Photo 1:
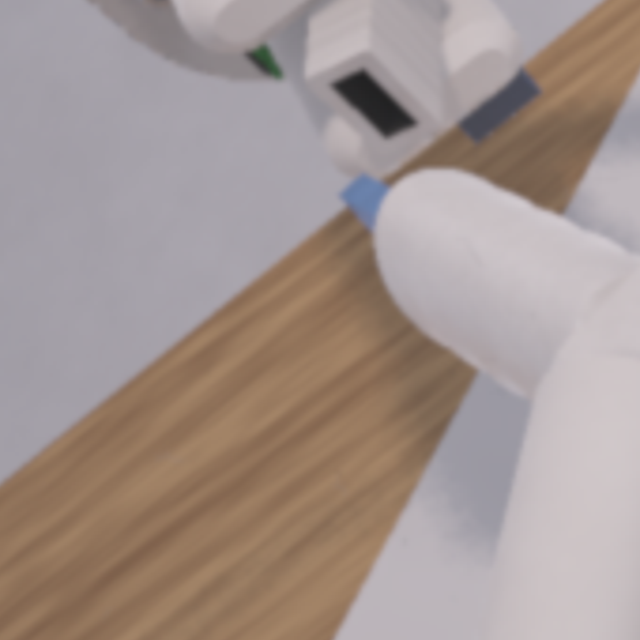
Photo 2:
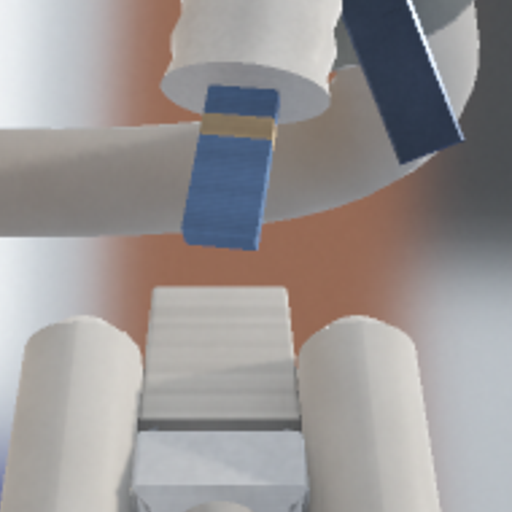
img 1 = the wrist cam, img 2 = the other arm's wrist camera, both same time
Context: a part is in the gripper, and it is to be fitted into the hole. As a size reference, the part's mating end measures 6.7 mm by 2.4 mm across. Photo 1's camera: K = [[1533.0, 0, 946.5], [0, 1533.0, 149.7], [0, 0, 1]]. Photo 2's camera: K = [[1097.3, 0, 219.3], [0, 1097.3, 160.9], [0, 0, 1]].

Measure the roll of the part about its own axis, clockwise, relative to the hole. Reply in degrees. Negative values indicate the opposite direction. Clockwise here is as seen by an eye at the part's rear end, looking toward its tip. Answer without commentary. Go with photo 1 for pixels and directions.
3
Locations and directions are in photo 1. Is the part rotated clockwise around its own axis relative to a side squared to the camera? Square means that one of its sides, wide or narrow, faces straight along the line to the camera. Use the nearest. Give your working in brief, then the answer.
Across its tip, its midline runs from (363, 223) to (387, 201)
Square to the camera, that would run from (366, 226) to (384, 199)
So it's rolled about 16° clockwise
=> Yes
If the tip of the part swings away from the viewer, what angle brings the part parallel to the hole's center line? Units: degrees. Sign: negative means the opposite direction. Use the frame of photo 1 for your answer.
-32
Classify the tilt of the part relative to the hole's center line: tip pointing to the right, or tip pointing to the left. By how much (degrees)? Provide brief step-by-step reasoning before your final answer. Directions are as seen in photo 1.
Tip at (375, 212)
30 mm back along its center line: (571, 324)
If it were straight, that would be at (365, 553)
The difference has a component of 193.8 px to the right
At about 16.5 px/mm, that's 193.8 / 16.5 = 11.7 mm
Its rear end leans asin(11.7 / 30) = 23° that way, so its tip points to the left
=> Left, 23°
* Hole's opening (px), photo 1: (374, 104)
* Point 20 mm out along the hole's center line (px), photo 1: (368, 288)
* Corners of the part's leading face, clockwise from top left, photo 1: (335, 193), (360, 171), (414, 230), (390, 252)
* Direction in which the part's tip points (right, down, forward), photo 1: [-0.68, -0.21, 0.71]
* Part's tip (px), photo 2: (219, 242)
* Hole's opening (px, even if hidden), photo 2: (219, 321)
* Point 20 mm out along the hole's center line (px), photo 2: (219, 209)
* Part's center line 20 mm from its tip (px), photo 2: (251, 55)
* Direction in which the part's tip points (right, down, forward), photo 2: [-0.15, 0.87, -0.48]
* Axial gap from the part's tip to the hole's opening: 12.5 mm
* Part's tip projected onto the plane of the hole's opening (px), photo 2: (219, 316)
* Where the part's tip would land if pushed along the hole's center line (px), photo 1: (379, 102)
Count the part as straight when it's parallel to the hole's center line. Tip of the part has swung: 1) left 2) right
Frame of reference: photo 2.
1
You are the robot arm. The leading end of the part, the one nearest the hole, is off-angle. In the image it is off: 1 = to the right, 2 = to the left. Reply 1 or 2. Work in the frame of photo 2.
2
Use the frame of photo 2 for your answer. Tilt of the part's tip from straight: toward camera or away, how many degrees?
Away, 38°
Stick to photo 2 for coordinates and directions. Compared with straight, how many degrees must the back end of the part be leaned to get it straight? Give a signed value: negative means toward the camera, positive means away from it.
+38°
